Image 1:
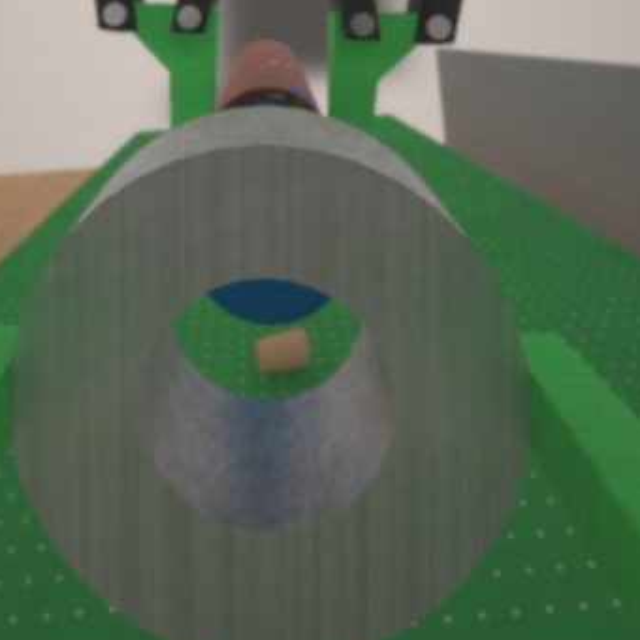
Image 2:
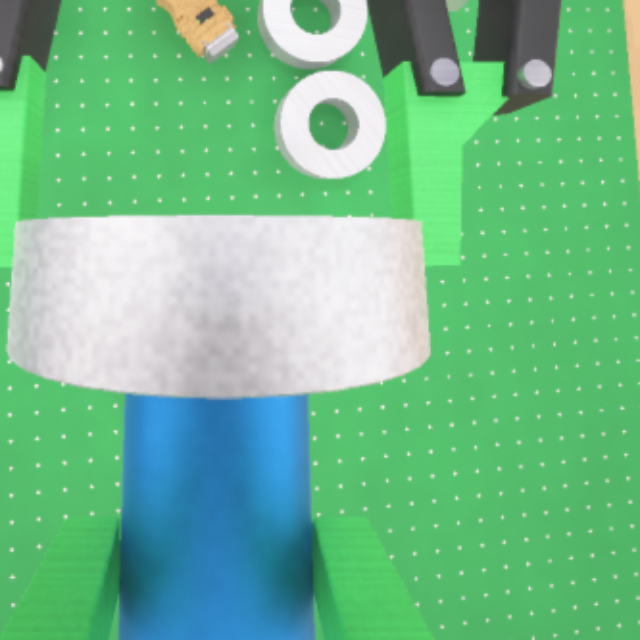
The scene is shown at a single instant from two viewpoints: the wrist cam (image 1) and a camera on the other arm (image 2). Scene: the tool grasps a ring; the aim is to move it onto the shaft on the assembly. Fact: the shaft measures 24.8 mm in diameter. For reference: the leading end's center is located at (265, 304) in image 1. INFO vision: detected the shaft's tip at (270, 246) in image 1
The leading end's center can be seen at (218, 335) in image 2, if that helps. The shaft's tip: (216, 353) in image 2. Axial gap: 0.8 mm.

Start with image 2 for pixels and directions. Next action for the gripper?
Shift the ring 8.5 mm toward the camera. Then guide it straight on.
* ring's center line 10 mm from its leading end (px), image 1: (266, 355)
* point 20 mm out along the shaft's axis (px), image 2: (216, 209)
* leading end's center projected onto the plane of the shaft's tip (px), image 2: (218, 340)
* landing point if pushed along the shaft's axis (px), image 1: (265, 300)
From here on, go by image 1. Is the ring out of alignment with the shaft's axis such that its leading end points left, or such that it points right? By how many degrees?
0 deg
